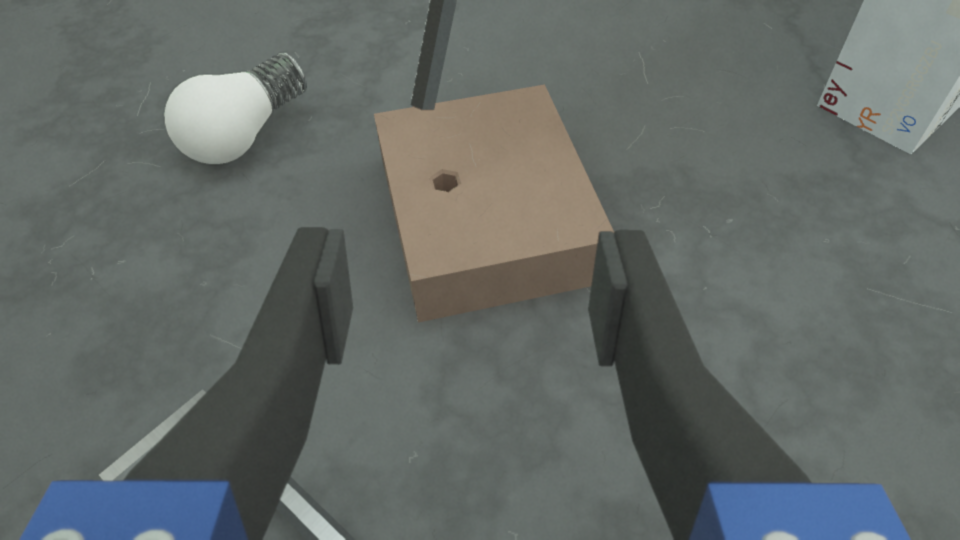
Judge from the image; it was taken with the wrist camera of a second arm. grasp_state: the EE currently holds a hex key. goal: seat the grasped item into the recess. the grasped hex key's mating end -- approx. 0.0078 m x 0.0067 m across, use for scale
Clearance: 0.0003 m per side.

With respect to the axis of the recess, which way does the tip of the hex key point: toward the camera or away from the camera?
Toward
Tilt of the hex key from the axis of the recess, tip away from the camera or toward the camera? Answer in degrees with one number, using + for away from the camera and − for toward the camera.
-19
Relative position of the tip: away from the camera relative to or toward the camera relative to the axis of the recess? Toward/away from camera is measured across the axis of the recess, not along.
Away
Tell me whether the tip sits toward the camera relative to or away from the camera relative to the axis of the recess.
Away
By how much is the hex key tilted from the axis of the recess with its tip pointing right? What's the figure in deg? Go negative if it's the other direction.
-16
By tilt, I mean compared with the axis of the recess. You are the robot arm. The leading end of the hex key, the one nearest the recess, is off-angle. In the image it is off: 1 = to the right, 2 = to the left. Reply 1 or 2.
2
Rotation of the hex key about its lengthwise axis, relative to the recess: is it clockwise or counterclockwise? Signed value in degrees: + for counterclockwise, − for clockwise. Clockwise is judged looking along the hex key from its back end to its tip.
-13
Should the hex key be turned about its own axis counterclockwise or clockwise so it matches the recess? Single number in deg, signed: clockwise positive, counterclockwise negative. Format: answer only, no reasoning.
-13
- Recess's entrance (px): (445, 180)
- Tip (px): (422, 106)
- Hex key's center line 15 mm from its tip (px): (432, 54)
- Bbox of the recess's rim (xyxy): [432, 171, 457, 189]
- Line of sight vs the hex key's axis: 70°
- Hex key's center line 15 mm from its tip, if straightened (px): (417, 61)
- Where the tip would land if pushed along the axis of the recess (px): (430, 177)
